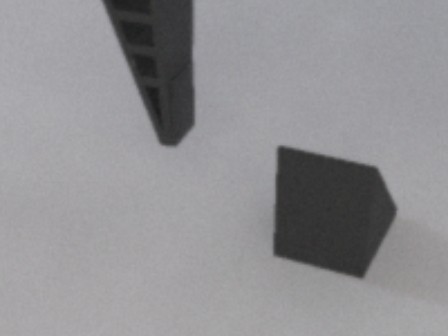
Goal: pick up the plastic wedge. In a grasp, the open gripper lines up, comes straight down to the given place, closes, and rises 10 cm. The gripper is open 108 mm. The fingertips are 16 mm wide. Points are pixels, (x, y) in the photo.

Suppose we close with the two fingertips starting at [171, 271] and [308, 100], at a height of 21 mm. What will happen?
The fingers miss it, and close on air.
